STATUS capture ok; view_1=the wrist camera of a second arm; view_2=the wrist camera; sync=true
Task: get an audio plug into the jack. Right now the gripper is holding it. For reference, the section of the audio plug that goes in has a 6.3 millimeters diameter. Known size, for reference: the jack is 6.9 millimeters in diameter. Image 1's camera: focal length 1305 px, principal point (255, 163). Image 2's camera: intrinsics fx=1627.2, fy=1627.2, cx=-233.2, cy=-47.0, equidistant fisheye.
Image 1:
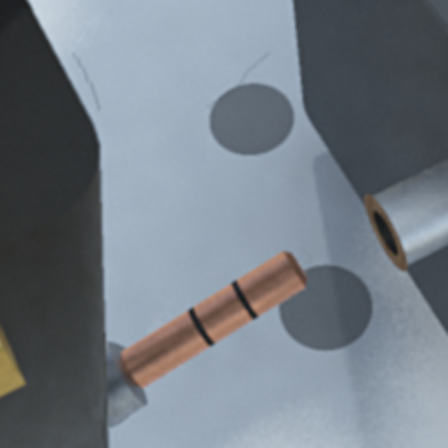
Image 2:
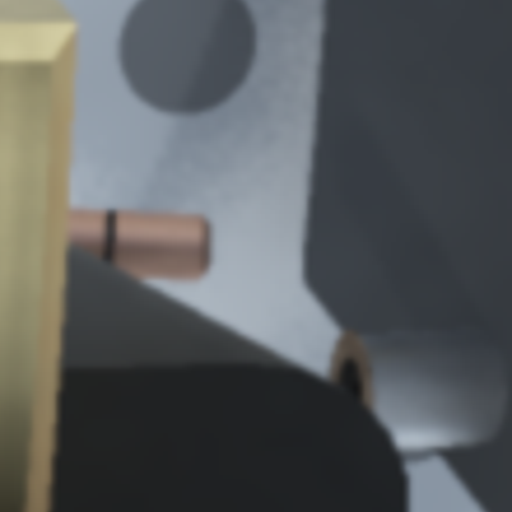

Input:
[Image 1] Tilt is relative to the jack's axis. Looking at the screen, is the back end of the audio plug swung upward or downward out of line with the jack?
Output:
downward
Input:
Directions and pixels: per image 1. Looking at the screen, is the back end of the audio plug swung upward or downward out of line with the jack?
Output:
downward
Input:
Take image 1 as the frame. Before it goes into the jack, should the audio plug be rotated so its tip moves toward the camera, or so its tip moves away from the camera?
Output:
It should be rotated so its tip moves away from the camera.
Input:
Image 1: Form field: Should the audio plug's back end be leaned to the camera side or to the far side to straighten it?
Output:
The back end should be leaned 11° to the camera side.
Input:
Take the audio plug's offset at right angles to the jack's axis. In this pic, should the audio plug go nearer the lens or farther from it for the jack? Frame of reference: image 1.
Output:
Nearer
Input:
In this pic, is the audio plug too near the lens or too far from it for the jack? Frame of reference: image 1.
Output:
Too far
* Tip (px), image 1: (299, 265)
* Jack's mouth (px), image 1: (385, 232)
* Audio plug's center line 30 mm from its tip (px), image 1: (127, 372)
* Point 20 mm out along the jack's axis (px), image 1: (254, 299)
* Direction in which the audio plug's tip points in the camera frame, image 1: [0.85, -0.53, -0.02]
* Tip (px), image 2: (210, 248)
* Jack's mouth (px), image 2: (350, 395)
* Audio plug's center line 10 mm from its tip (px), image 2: (104, 243)
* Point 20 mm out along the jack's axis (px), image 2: (130, 407)
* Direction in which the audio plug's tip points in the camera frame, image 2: [0.98, 0.04, -0.21]
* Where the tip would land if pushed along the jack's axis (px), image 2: (308, 244)
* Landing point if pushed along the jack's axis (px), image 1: (357, 236)
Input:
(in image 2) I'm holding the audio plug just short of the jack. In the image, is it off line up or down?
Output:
up
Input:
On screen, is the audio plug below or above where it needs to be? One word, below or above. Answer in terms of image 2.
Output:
above
